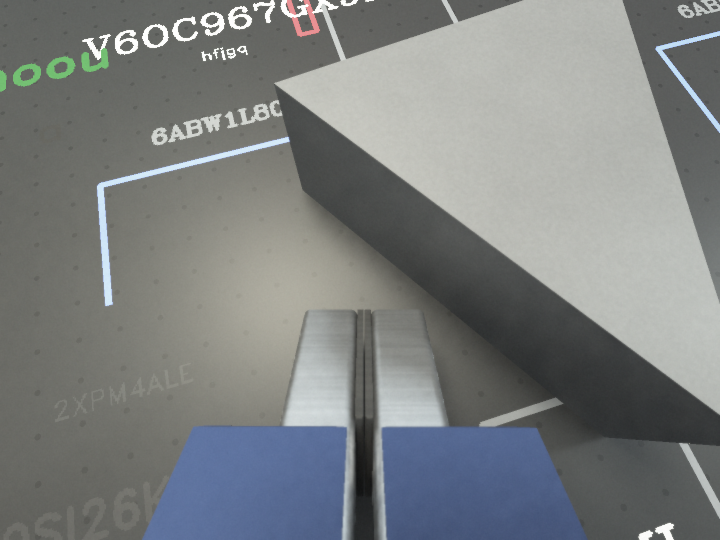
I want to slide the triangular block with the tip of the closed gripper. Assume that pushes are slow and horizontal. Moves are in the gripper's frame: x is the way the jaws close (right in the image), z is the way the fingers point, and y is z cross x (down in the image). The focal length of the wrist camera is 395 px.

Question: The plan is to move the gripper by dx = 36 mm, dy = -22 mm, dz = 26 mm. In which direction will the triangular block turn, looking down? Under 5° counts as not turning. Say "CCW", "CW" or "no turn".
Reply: CCW
